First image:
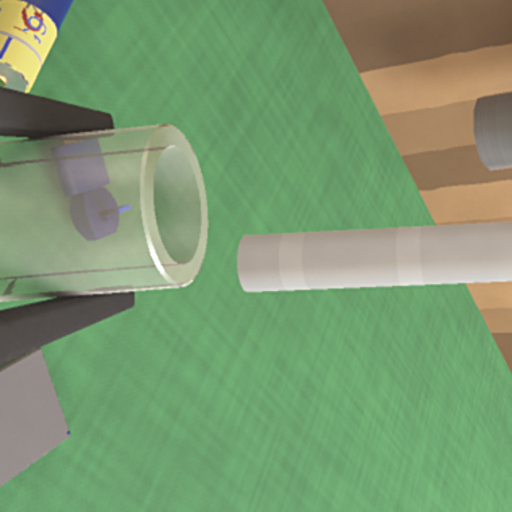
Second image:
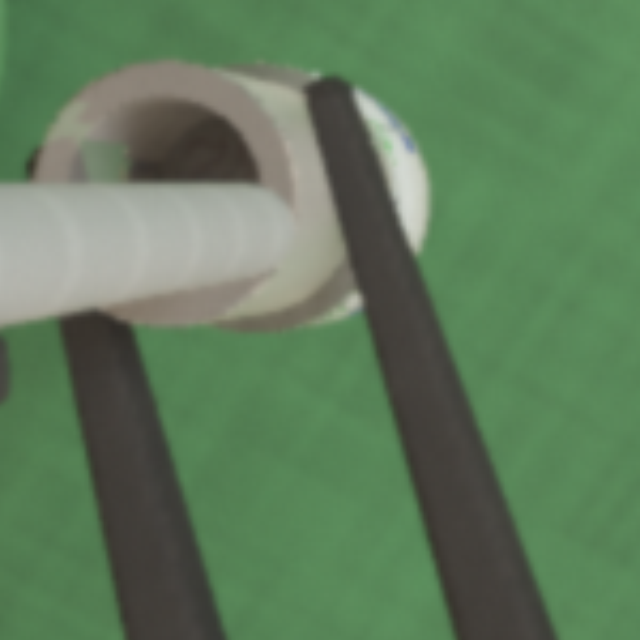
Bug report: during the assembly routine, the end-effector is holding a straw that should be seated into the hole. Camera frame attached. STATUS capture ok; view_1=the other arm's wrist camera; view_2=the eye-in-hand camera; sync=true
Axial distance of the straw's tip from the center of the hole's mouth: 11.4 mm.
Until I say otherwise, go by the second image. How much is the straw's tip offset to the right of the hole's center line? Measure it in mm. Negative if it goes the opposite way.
+10.2

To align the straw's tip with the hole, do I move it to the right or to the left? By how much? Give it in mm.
Left, 10.2 mm

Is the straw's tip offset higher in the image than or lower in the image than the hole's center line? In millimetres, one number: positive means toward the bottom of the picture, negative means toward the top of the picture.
+3.3

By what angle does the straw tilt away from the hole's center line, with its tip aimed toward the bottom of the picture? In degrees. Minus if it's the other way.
-1

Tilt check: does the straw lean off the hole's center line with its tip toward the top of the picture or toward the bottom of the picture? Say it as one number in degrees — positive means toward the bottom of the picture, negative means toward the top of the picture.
-1
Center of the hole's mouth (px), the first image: (179, 205)
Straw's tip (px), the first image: (246, 263)
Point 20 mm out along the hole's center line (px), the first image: (308, 193)
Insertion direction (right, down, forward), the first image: [-0.99, 0.09, 0.11]
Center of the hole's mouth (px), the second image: (164, 193)
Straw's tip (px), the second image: (247, 230)
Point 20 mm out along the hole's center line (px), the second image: (101, 190)
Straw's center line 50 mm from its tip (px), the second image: (102, 244)
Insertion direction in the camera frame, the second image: [-0.01, -0.03, 1.00]
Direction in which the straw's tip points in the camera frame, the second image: [-0.05, -0.04, 1.00]
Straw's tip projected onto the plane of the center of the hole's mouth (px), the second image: (276, 230)
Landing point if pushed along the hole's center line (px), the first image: (170, 269)

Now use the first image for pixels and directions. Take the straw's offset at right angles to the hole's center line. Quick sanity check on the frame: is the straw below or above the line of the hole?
Below
